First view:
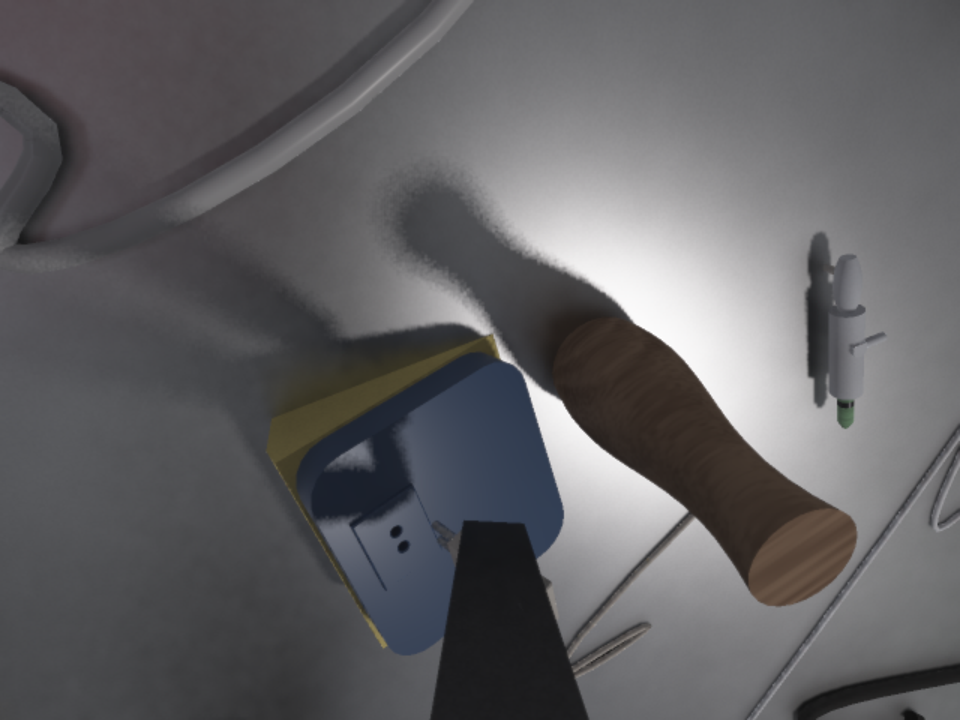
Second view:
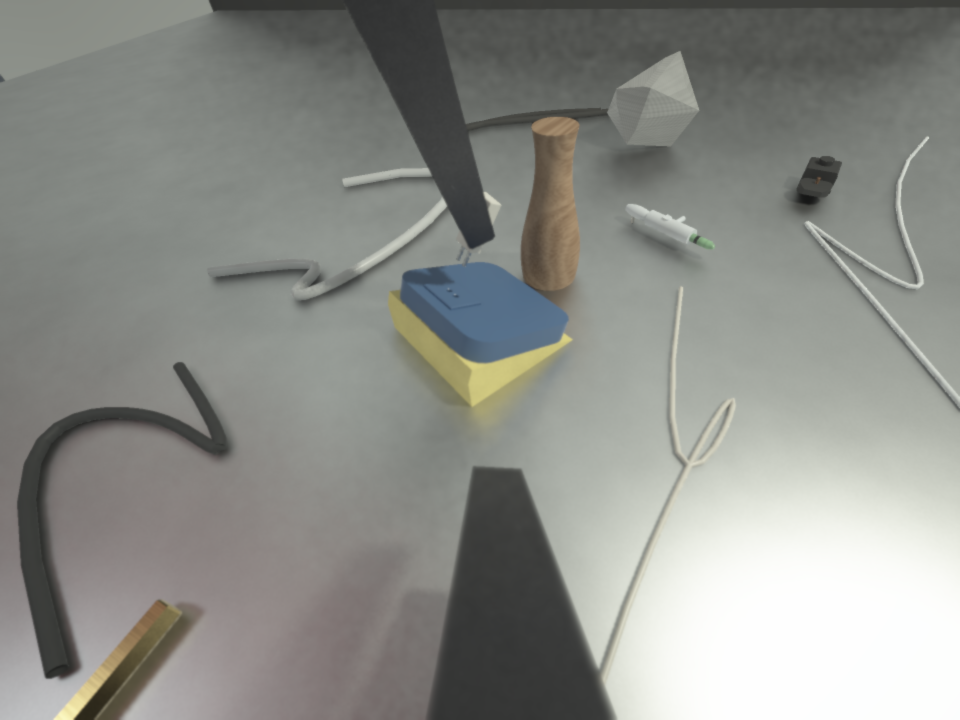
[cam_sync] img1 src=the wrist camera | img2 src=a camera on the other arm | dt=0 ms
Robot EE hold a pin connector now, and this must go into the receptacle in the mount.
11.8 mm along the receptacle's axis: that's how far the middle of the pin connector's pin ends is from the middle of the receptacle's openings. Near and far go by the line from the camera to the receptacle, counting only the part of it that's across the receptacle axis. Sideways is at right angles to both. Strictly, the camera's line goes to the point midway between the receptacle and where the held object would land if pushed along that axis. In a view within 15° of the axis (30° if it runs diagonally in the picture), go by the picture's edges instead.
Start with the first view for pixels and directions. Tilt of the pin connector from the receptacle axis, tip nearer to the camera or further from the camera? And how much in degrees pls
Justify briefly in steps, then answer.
If it were straight, the pin connector would be seen about 43° from end-on
It's seen about 53° from end-on
Its tail end leans 53 - 43 = 10° further from the camera, so its tip points nearer to the camera
Answer: 10° nearer
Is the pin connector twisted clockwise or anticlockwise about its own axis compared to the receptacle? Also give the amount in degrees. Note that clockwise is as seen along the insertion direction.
1° clockwise
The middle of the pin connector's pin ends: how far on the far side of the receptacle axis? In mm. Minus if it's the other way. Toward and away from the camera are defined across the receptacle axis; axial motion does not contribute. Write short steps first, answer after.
The first view: tip at (437, 531), receptacle at (400, 539)
The second view: tip at (460, 262), receptacle at (452, 293)
Let g be the gap along the axis, d the offset away from the first view's camera, and s the offset to the right in the first view
s ≈ 7.2 mm
In the first view it looks 4.6 mm out along the axis: 0.66 g + 0.75 d - 0.03 s = 4.6
In the second view it looks 14.2 mm out along the axis: 0.89 g - 0.26 d + 0.37 s = 14.2
Solving: g = 11.8 mm, d = -4.0 mm
Answer: -4.0
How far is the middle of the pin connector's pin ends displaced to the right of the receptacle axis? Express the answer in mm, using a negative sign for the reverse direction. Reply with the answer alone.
7.2
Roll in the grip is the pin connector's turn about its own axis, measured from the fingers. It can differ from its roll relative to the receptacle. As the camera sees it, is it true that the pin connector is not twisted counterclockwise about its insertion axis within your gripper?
No
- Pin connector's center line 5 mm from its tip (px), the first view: (452, 542)
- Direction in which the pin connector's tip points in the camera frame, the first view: [-0.69, -0.28, 0.67]
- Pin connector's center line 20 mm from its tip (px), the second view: (477, 222)
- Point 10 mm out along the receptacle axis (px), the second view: (456, 273)
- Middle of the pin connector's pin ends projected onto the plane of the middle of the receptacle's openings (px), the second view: (456, 285)
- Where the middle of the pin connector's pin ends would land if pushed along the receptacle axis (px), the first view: (413, 508)
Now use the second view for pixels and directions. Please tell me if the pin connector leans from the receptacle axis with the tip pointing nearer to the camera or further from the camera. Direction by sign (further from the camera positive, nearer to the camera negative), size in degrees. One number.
0
